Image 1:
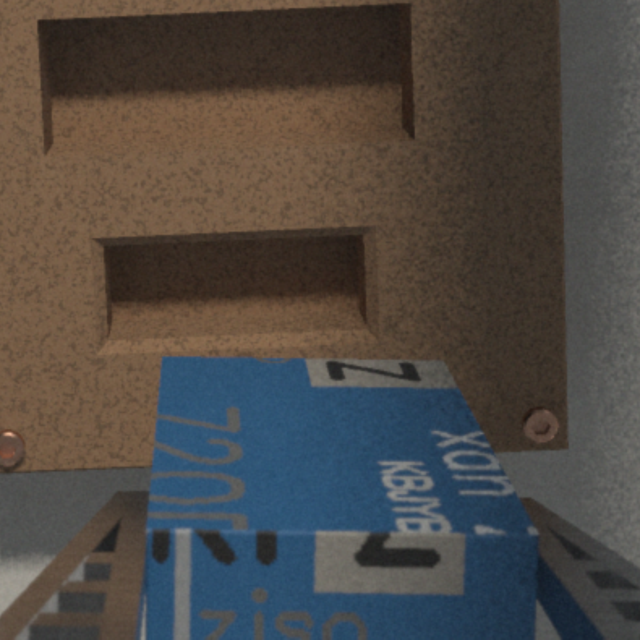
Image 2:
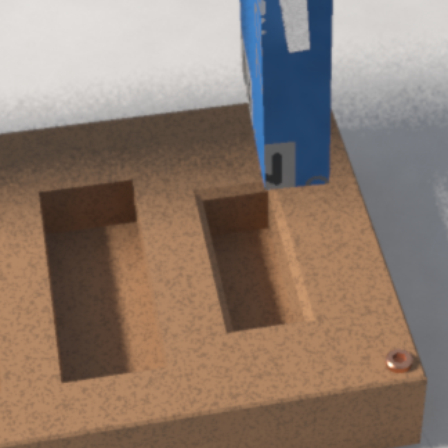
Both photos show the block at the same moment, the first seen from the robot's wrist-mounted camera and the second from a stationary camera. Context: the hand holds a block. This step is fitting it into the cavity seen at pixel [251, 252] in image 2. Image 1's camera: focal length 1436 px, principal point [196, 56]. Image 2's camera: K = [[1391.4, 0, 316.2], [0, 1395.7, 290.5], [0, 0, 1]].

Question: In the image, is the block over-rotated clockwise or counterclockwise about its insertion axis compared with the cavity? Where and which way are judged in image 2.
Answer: clockwise

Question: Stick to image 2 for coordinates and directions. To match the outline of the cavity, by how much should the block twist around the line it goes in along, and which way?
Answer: Anticlockwise, 3°.

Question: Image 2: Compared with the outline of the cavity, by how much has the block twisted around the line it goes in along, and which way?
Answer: Clockwise, 3°.

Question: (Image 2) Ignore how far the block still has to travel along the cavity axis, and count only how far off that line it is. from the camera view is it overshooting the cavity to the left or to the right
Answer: to the right

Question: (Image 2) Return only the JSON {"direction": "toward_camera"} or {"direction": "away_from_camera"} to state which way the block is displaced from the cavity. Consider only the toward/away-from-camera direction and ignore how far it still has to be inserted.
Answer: {"direction": "away_from_camera"}

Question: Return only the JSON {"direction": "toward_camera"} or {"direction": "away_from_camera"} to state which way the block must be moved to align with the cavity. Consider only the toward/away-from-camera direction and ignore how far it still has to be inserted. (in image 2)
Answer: {"direction": "toward_camera"}
